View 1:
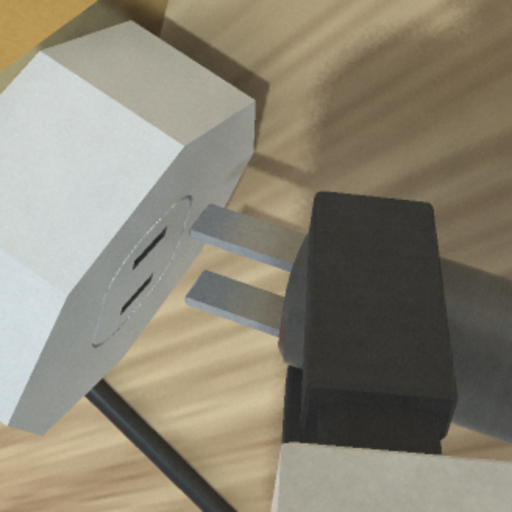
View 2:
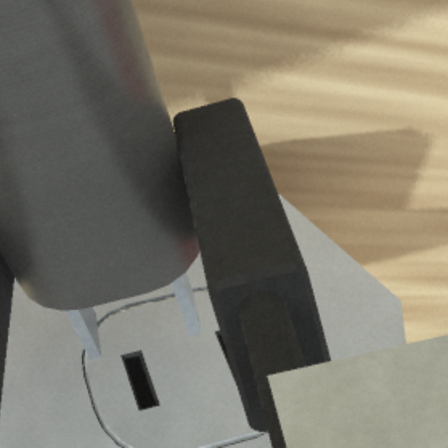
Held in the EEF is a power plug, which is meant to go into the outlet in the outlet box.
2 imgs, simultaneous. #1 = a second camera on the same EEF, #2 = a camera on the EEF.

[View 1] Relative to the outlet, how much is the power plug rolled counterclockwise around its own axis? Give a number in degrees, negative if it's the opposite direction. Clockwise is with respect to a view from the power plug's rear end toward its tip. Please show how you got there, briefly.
Across its tip, its midline runs from (185, 267) to (205, 240)
Matched to the outlet, that would run from (185, 269) to (205, 237)
So it's rolled about 9° clockwise
Answer: -9

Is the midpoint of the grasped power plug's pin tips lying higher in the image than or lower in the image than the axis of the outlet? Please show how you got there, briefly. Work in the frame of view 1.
Tip at (195, 253), outlet at (143, 271)
Gap along the axis ≈ 5.1 mm
Pushed straight in, it lands at (166, 233)
Its miss has a component of 44.4 px toward the top of the picture
Scale that way ≈ 7.19 px/mm
Offset = 44.4 / 7.19 = 6.2 mm
Answer: higher

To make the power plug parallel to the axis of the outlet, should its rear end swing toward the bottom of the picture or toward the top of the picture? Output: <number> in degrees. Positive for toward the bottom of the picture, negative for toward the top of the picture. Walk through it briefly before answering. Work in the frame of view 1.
Tip at (195, 253)
30 mm back along its center line: (396, 322)
If it were straight, that would be at (373, 373)
The difference has a component of 54.1 px toward the top of the picture
At about 7.42 px/mm, that's 54.1 / 7.42 = 7.3 mm
Its rear end leans asin(7.3 / 30) = 14° that way, so its tip points toward the bottom of the picture
Answer: 14

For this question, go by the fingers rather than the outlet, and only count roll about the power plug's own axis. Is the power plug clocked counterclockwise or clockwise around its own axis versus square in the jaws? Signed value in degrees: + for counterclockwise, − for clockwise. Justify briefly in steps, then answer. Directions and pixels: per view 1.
Across its tip, its midline runs from (185, 267) to (205, 240)
Square in the fingers, that would run from (185, 267) to (205, 240)
So it's rolled about 0°
Answer: 0

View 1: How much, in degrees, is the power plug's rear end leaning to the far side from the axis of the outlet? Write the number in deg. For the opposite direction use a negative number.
-8

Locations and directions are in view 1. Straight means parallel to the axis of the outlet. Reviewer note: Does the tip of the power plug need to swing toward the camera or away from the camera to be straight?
The tip needs to swing 8° toward the camera.
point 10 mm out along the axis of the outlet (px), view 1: (200, 310)
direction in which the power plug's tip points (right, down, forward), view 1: [-0.94, -0.28, 0.19]
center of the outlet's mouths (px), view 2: (188, 367)
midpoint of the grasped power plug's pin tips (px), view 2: (142, 326)
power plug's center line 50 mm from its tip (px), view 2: (15, 29)
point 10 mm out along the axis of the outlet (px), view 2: (193, 327)
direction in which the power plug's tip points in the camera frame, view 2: [0.30, 0.73, 0.61]
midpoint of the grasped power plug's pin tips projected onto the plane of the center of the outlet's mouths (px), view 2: (141, 345)
